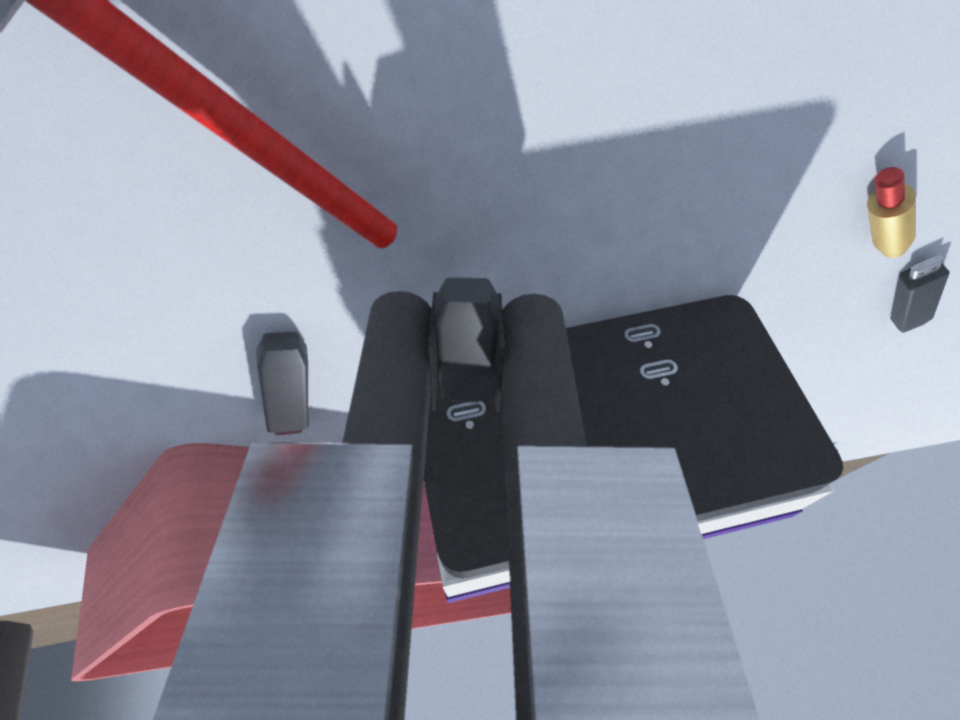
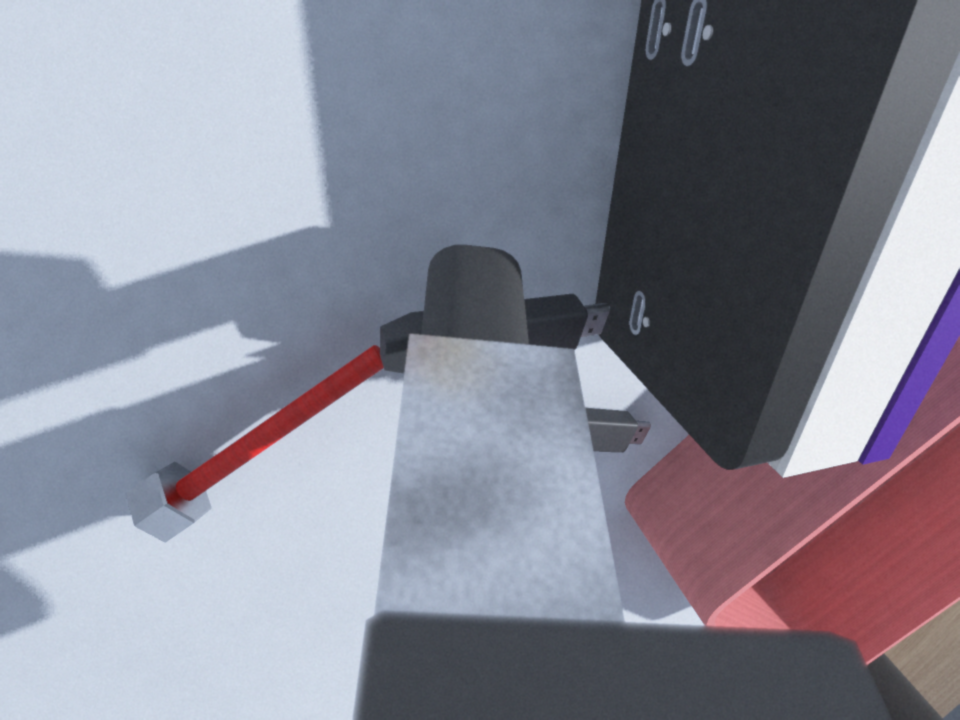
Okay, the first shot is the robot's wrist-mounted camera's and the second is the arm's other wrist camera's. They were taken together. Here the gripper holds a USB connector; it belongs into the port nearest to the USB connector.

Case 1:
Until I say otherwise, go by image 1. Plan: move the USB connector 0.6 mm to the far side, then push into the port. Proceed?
Not yet. Swing the USB connector's rear end 2 deg left and 4 deg to the far side, pivoting on its leading end. Turn it 13 deg counterclockwise, as seen from its rear end. Then make that move, and slide it straight in.
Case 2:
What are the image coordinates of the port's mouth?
(466, 410)
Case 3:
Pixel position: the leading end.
(465, 398)
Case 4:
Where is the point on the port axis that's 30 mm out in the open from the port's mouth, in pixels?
(460, 352)
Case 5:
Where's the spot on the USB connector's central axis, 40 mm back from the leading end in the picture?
(467, 315)
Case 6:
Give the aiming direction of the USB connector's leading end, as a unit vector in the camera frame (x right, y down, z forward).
[-0.03, 0.45, 0.89]
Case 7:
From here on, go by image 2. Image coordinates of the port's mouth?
(637, 313)
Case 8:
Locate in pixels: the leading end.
(603, 318)
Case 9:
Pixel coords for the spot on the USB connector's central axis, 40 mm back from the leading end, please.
(425, 342)
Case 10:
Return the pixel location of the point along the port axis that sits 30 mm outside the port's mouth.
(509, 329)
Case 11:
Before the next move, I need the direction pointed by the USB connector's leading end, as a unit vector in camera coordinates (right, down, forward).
[0.94, -0.14, 0.32]
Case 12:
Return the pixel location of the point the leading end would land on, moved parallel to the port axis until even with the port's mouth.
(638, 314)
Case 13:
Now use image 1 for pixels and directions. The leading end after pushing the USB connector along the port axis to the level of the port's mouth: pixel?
(466, 412)
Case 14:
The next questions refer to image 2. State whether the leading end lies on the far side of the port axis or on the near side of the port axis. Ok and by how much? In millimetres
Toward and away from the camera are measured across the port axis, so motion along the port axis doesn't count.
Near side, 0.5 mm
